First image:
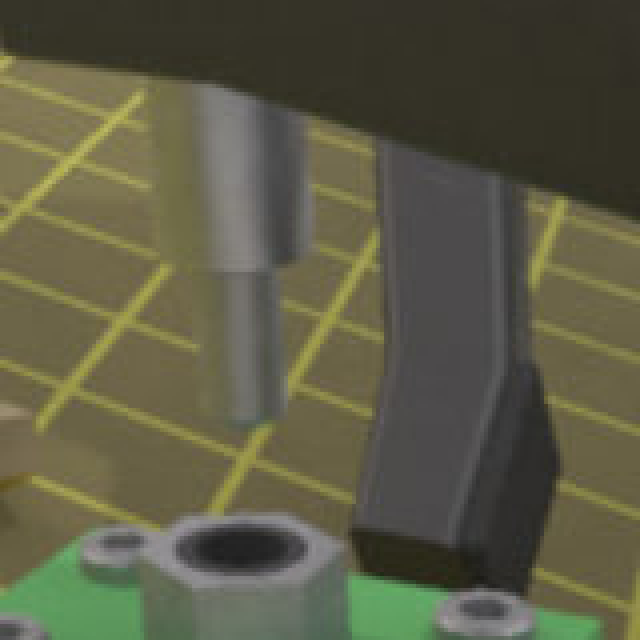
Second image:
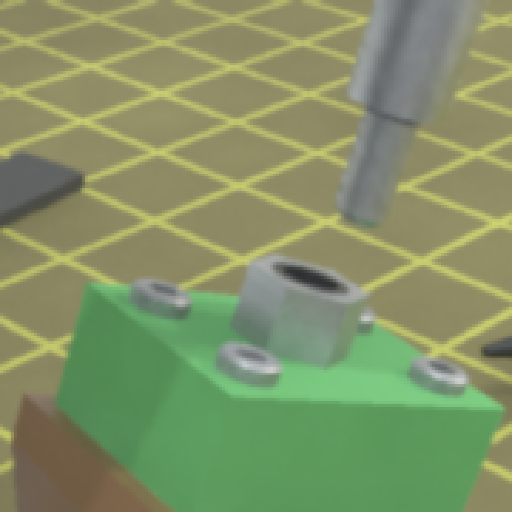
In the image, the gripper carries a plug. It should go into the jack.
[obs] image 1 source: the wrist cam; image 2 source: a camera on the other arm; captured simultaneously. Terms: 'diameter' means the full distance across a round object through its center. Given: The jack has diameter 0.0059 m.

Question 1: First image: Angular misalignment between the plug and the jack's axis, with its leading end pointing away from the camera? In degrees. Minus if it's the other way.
+0.6

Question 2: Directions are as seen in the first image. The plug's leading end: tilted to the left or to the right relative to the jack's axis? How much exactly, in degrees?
Left, 0.1°

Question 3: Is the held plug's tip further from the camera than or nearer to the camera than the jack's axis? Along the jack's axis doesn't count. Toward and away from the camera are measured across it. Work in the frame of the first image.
Further

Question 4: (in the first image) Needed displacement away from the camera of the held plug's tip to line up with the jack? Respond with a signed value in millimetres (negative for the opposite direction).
-3.1
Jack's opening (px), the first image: (240, 549)
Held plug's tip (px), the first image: (245, 418)
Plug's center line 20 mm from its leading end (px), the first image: (224, 109)
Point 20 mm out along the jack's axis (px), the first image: (218, 236)
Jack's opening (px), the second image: (310, 278)
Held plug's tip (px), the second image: (357, 220)
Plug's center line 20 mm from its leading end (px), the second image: (428, 10)
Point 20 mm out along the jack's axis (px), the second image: (377, 79)
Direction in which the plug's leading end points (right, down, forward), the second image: [-0.27, 0.84, 0.47]
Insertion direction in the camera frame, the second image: [-0.28, 0.83, 0.47]
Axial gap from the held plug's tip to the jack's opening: 7.3 mm
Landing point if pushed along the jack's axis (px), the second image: (333, 290)
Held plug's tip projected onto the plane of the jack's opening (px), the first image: (253, 529)
